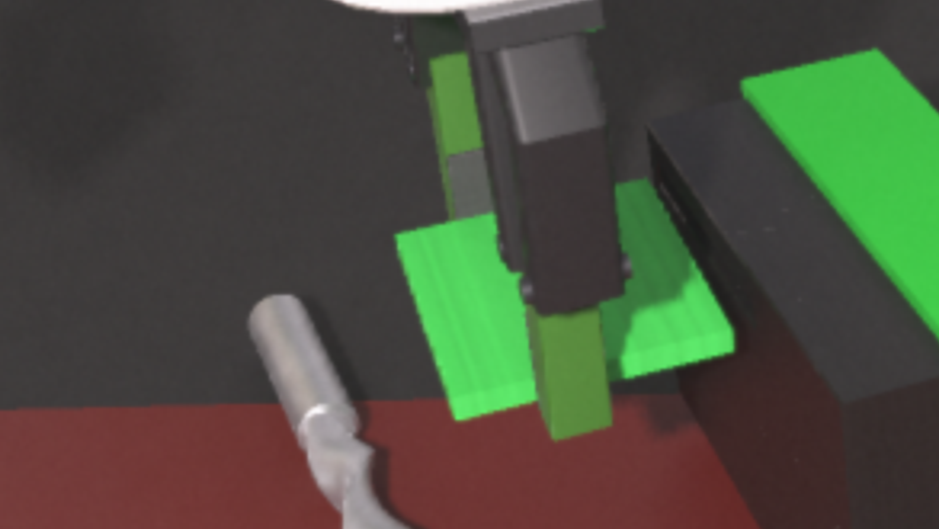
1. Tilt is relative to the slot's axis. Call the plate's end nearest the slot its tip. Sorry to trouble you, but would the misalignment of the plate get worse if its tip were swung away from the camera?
No
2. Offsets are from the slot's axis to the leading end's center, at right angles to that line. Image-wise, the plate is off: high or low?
Low
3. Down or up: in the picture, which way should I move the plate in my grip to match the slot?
up
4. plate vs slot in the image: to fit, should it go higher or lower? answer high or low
high
